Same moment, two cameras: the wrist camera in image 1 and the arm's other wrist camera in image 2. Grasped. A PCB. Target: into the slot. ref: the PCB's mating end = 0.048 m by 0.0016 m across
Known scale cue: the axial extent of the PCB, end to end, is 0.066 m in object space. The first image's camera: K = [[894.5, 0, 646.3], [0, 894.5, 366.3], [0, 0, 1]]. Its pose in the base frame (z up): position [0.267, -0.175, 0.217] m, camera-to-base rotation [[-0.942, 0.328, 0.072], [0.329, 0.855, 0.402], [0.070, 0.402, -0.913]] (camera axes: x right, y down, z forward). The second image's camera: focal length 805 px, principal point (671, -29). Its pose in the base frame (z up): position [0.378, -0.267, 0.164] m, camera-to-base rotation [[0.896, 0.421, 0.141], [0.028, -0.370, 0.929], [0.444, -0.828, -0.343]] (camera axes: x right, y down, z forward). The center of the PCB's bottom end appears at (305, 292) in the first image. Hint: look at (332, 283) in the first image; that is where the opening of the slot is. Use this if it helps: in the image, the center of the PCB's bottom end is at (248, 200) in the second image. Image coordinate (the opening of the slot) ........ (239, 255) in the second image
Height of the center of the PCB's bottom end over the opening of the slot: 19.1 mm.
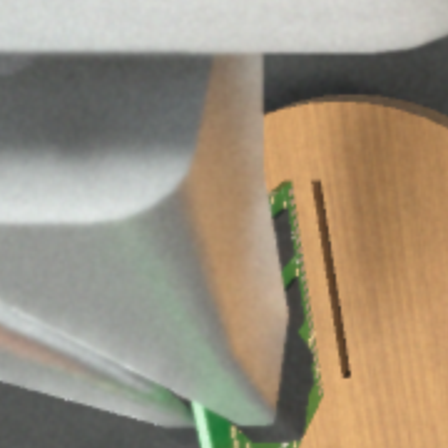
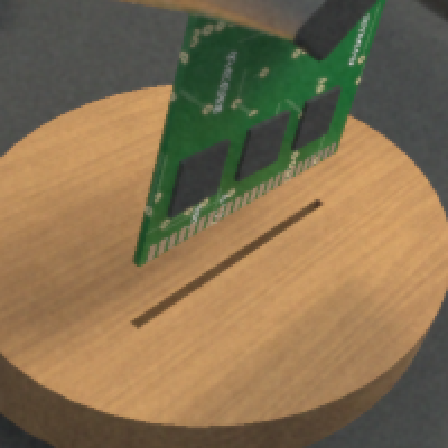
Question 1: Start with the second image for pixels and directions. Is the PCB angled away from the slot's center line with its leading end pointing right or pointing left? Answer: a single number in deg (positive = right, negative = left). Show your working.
Leading end at (248, 200)
30 mm back along its center line: (282, 80)
If it were straight, that would be at (289, 84)
The difference has a component of 8.6 px left
At about 5.74 px/mm, that's 8.6 / 5.74 = 1.5 mm
Its back end leans asin(1.5 / 30) = 3° that way, so its leading end points right
So: 3
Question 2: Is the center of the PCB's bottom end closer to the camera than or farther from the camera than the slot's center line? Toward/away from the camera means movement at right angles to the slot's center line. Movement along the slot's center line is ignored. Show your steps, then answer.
The second image: leading end at (248, 200), slot at (239, 255)
The first image: leading end at (305, 292), slot at (332, 283)
Let g be the gap along the axis, d the offset away from the second image's camera, and s the offset to the right in the second image
s ≈ -2.0 mm
In the second image it looks 10.2 mm out along the axis: 0.68 g + 0.73 d + 0.01 s = 10.2
In the first image it looks -3.1 mm across the axis (right is positive): 0.97 d - 0.26 s = -3.1
Solving: g = 19.0 mm, d = -3.7 mm
So: Closer
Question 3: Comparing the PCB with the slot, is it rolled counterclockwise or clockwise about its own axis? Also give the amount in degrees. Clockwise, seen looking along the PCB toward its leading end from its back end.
Clockwise, 1 degree
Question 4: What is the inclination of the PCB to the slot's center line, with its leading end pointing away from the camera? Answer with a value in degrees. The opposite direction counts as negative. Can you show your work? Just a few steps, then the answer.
Leading end at (248, 200)
30 mm back along its center line: (282, 80)
If it were straight, that would be at (289, 84)
The difference has a component of 2.7 px farther from the camera
At about 3.3 px/mm, that's 2.7 / 3.3 = 0.8 mm
Its back end leans asin(0.8 / 30) = 2° that way, so its leading end points closer to the camera
So: -2
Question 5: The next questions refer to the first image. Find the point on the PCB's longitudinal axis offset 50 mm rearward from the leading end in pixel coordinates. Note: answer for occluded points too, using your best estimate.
(236, 391)
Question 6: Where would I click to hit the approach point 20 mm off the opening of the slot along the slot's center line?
(308, 313)
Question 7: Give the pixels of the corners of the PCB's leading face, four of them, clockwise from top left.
(284, 182), (292, 182), (323, 392), (316, 393)
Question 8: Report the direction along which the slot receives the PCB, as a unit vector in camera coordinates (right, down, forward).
[-0.07, -0.40, 0.91]
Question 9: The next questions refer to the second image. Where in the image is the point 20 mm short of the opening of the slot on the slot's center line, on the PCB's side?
(264, 186)
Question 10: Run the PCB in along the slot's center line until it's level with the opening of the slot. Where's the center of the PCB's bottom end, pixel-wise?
(224, 267)
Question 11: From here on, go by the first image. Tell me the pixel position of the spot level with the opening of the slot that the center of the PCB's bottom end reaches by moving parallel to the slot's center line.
(327, 266)
